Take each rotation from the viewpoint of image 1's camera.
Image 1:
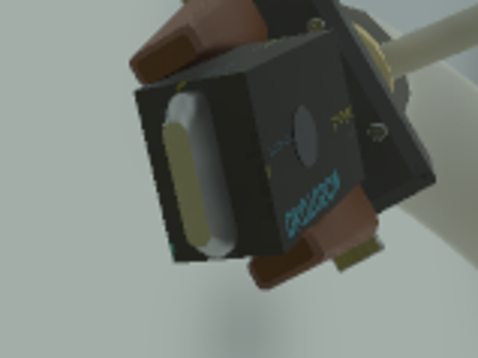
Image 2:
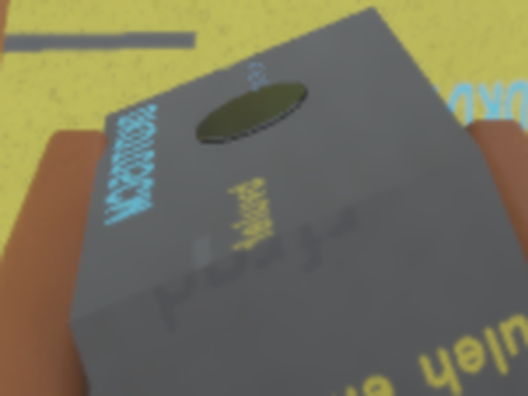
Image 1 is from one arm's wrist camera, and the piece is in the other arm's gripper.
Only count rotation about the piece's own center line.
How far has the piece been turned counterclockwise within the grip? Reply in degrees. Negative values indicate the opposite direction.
-20
